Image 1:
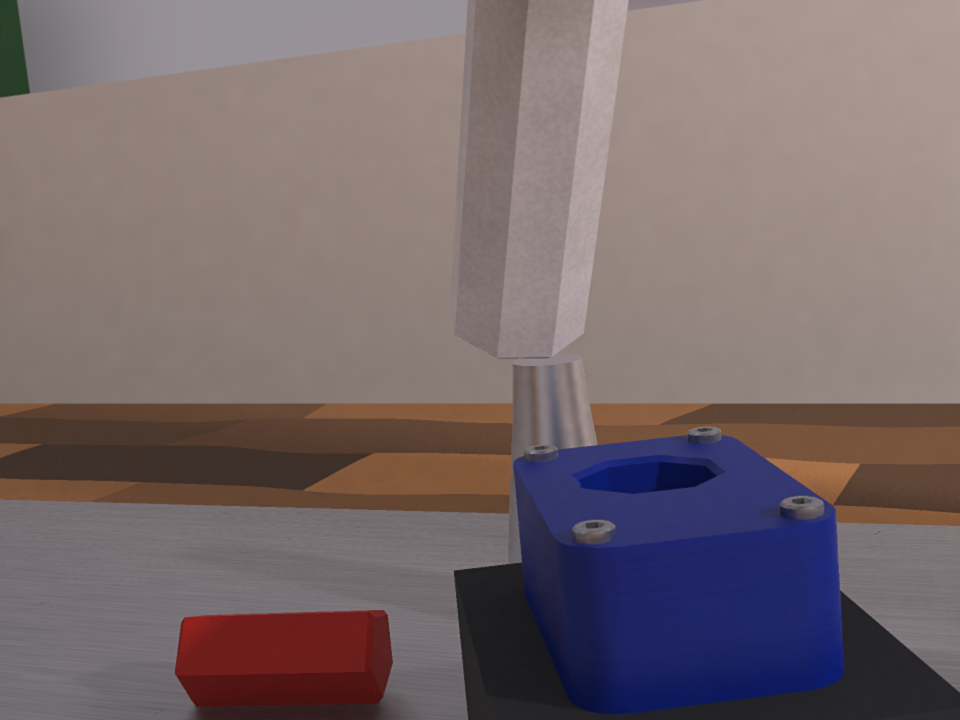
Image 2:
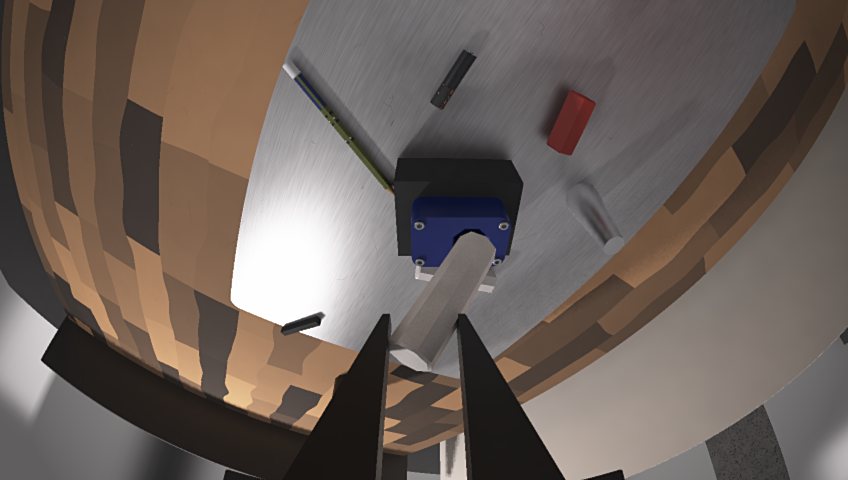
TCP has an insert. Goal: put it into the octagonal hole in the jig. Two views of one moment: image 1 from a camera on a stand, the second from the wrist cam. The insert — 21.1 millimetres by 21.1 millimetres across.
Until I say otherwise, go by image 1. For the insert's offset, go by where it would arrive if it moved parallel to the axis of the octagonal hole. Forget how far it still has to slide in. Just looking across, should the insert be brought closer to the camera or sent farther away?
farther away
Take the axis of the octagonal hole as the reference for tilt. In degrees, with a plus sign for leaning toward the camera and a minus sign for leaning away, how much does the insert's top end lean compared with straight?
+28°
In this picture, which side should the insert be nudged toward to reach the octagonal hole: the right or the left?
It should be nudged toward the right.
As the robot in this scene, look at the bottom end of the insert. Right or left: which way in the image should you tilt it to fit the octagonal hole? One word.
right
